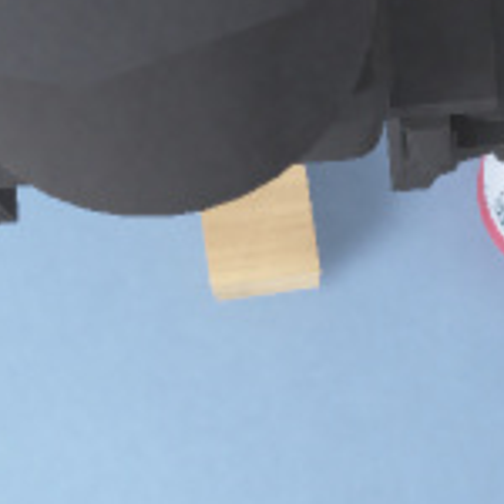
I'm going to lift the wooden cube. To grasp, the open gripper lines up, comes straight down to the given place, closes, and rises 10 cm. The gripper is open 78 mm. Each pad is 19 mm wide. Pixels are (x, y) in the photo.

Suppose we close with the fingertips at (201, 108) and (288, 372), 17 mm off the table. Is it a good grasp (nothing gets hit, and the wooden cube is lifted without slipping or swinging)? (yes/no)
yes
